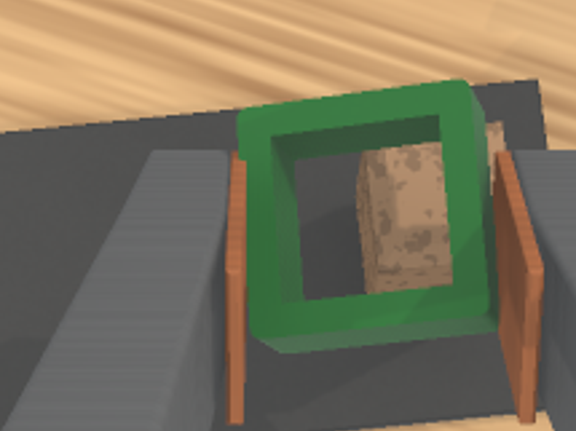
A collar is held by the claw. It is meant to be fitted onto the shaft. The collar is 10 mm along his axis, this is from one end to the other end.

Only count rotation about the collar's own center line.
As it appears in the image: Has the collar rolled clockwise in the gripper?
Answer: No
